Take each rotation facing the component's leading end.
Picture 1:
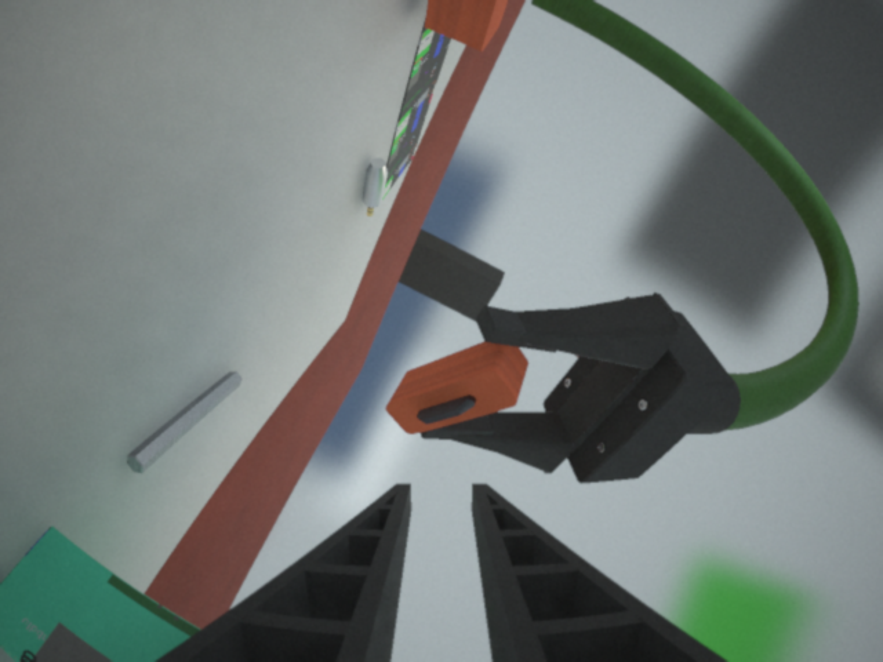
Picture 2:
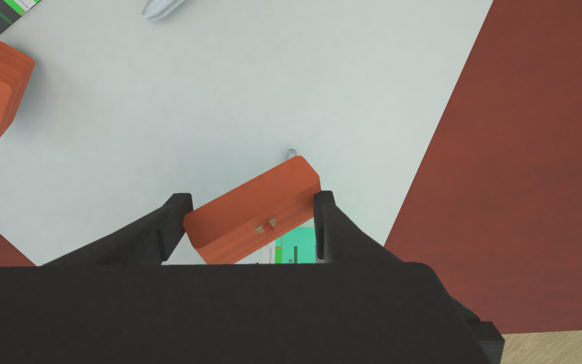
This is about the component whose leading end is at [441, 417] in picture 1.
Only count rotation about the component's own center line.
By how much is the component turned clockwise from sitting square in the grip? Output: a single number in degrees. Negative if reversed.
+30
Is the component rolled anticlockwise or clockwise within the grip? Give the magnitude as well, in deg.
30° clockwise
